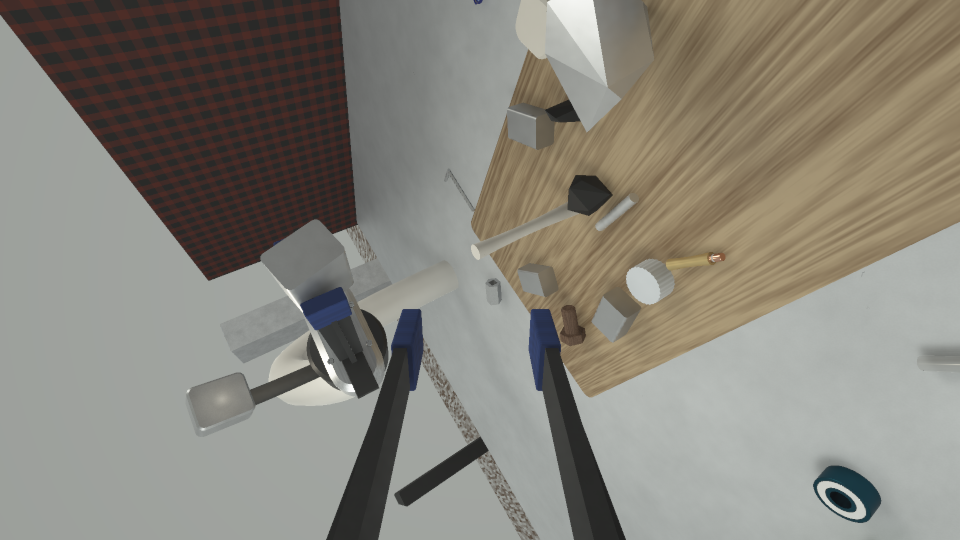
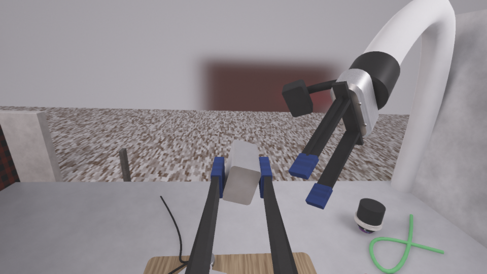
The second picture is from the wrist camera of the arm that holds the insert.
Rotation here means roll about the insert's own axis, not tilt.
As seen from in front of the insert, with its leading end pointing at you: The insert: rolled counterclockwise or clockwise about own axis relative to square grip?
Counterclockwise
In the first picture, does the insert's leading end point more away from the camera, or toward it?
Toward
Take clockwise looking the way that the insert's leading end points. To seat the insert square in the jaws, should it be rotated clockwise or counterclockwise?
Counterclockwise
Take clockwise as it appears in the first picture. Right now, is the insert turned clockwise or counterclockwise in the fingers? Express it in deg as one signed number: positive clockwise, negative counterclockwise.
-16
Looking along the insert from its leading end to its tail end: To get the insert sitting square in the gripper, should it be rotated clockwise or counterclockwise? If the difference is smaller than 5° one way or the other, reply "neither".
Clockwise
